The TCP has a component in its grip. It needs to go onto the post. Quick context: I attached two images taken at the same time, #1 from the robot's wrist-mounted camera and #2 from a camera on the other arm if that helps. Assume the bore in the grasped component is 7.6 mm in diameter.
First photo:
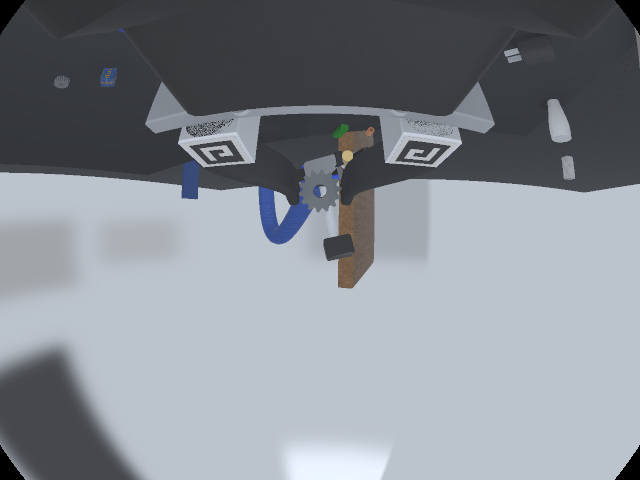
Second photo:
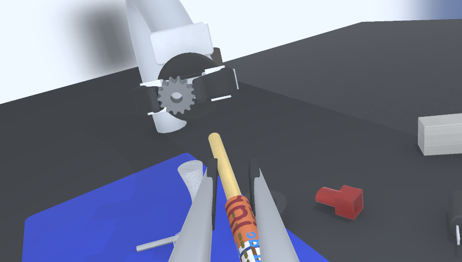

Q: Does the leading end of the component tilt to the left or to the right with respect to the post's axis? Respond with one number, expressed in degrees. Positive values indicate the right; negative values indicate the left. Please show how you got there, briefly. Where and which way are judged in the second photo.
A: Leading end at (176, 97)
10 mm back along its center line: (176, 91)
If it were straight, that would be at (175, 91)
The difference has a component of 1.5 px to the right
At about 1.52 px/mm, that's 1.5 / 1.52 = 1.0 mm
Its back end leans asin(1.0 / 10) = 6° that way, so its leading end points to the left
Final answer: -6

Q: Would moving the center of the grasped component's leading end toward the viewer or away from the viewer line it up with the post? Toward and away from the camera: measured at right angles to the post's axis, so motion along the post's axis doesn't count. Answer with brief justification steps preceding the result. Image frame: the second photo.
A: Leading end at (176, 97), post at (214, 137)
Gap along the axis ≈ 21.6 mm
Pushed straight on, it lands at (179, 112)
Its miss has a component of 33.3 px toward the viewer
Scale that way ≈ 1.46 px/mm
Offset = 33.3 / 1.46 = 22.8 mm
Final answer: away

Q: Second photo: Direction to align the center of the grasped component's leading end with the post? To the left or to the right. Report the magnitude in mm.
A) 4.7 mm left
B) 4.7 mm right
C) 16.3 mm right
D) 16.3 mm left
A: C

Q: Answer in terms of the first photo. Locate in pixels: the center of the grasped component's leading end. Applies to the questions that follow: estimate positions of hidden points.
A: (320, 190)

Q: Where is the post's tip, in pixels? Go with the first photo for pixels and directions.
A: (347, 155)

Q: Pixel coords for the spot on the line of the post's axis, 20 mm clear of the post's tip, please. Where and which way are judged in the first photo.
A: (348, 152)

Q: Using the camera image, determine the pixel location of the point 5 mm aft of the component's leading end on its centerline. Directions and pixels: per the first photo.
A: (320, 191)

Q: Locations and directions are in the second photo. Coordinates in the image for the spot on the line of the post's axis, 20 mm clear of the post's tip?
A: (209, 123)

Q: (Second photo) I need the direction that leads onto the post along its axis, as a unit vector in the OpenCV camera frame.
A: [0.21, 0.49, -0.85]

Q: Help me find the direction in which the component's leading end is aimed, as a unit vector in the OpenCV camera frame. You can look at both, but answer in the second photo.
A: [0.11, 0.51, -0.85]

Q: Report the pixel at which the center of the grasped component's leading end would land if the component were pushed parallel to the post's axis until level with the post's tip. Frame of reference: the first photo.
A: (323, 189)
